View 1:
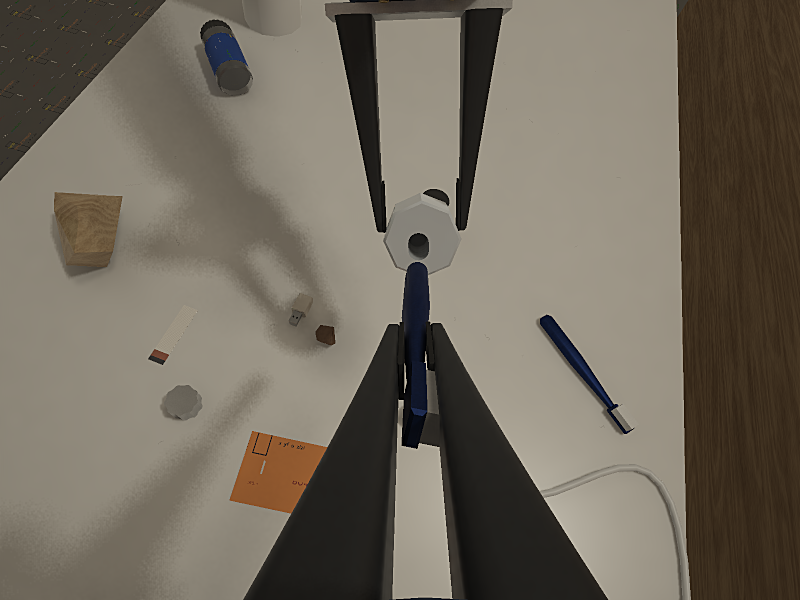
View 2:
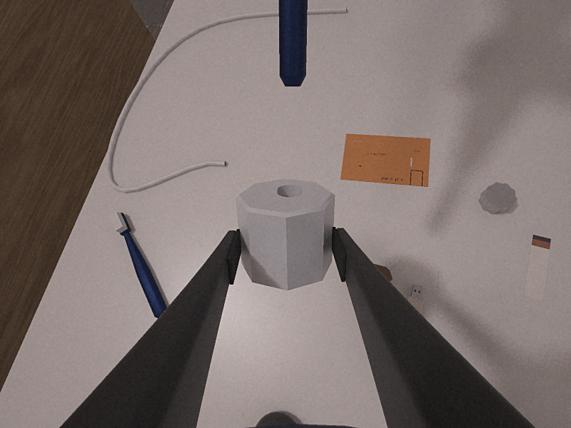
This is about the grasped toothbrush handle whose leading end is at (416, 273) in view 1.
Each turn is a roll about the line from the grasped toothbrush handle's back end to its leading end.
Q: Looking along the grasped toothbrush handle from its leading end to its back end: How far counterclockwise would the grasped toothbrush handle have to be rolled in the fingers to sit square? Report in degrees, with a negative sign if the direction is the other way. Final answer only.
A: -14
